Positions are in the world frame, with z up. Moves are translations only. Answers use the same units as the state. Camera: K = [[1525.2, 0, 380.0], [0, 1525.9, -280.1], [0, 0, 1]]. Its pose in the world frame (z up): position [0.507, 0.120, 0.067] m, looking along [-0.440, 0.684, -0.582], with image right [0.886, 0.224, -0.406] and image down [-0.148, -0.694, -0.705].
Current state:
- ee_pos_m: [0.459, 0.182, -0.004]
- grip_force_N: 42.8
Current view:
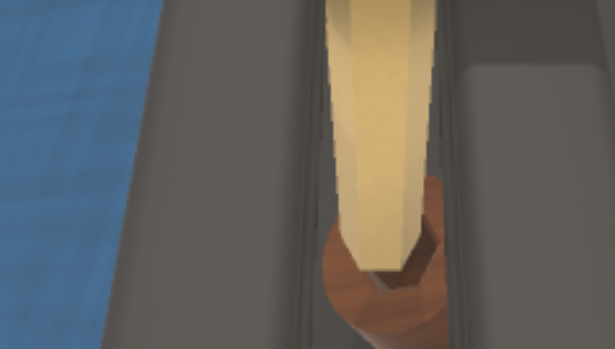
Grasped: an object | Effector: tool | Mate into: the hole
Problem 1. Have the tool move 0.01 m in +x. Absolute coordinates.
[0.469, 0.182, -0.004]
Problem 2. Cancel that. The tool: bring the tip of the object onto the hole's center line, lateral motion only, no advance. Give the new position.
[0.459, 0.182, -0.004]
